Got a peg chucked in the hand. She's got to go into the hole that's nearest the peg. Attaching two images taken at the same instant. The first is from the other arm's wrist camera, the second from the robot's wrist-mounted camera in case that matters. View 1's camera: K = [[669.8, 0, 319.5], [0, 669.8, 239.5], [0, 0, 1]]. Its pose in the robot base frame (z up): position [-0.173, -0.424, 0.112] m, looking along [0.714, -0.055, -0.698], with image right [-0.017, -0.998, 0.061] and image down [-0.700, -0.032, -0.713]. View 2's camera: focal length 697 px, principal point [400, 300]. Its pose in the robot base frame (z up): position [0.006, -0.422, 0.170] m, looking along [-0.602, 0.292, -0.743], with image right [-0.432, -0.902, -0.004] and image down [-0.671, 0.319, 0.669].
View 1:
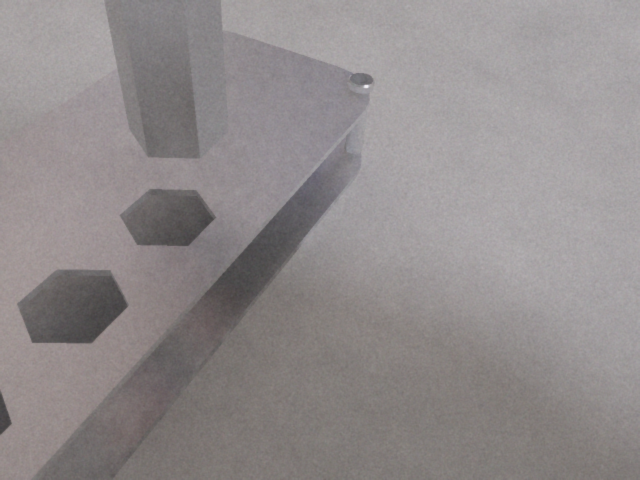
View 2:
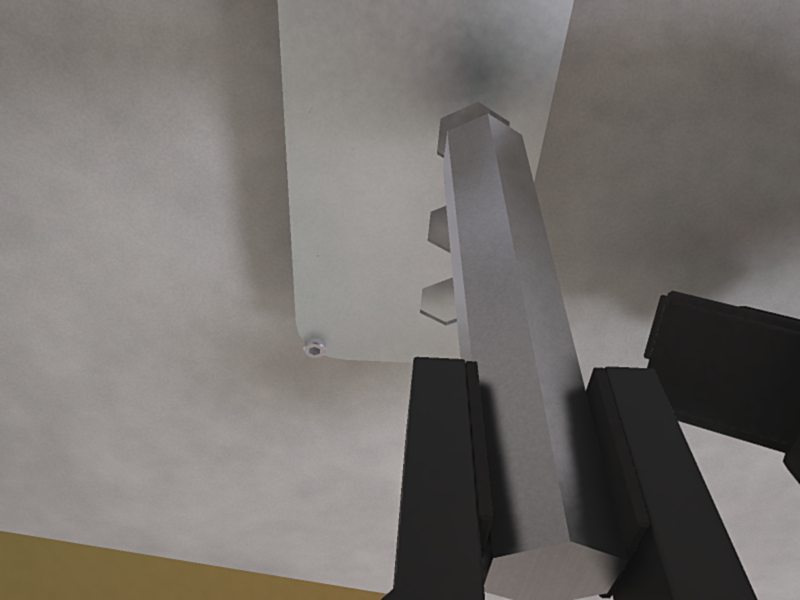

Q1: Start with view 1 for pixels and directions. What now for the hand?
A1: Swing the peg's tail end 3° away from the camera, pivoting on its tip. Shift the peg 3.9 mm left and 4.7 mm towards the camera. Then slide it straight in.
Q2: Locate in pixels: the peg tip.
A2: [179, 130]
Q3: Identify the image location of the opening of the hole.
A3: [168, 216]
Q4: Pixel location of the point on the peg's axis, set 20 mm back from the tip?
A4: [166, 32]
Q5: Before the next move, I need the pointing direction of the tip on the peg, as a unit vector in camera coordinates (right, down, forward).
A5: [-0.05, 0.68, 0.73]
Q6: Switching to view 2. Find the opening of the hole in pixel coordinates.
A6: [472, 138]
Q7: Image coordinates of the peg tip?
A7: [481, 151]
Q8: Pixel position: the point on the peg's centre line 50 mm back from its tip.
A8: [510, 321]
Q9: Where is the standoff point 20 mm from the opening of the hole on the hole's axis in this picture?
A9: [479, 184]
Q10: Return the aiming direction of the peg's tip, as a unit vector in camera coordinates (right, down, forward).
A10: [-0.01, -0.70, 0.71]
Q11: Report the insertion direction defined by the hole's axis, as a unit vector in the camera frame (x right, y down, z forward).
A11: [0.00, -0.67, 0.74]
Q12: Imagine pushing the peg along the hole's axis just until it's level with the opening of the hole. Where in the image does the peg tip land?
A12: [475, 114]
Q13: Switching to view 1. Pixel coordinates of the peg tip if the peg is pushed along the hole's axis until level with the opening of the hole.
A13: [186, 198]
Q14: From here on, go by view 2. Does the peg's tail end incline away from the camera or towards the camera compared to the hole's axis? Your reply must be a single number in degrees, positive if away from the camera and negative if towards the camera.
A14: +3
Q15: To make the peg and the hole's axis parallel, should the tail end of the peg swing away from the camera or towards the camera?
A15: towards
